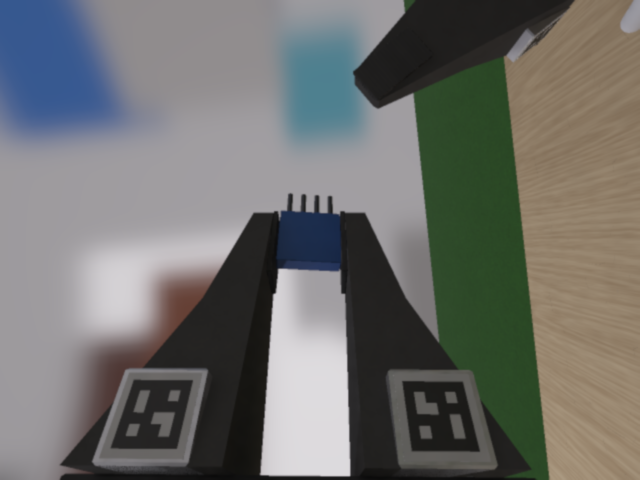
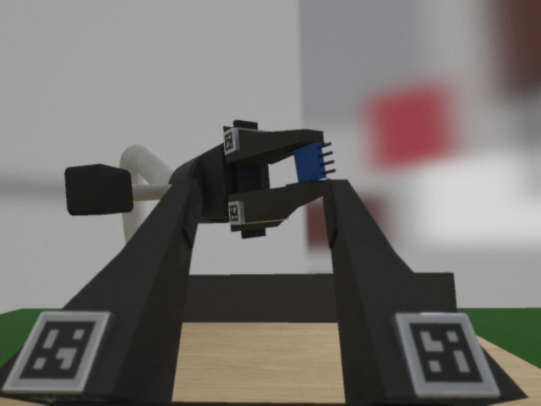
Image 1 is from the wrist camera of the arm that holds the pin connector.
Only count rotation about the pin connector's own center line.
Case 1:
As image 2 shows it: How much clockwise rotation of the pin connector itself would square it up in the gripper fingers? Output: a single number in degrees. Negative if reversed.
6
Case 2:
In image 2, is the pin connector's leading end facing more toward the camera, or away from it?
toward
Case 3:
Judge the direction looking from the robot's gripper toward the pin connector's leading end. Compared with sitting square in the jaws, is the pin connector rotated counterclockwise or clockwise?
clockwise
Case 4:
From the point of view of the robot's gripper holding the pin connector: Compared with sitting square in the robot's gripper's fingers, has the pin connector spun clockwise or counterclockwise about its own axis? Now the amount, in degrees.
clockwise, 6°
